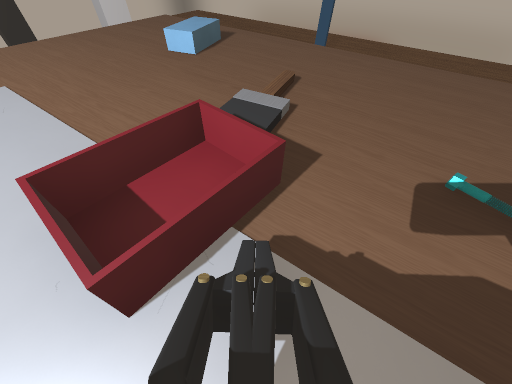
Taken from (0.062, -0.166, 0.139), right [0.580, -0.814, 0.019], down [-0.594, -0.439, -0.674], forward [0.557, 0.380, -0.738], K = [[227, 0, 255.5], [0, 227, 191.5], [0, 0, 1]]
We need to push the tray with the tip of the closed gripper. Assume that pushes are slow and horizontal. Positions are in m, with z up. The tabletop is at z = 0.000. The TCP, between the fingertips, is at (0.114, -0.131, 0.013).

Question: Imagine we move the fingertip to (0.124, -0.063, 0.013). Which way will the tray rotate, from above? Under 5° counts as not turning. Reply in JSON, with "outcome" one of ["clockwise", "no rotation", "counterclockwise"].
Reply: {"outcome": "no rotation"}

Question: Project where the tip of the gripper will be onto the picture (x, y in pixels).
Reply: (187, 195)
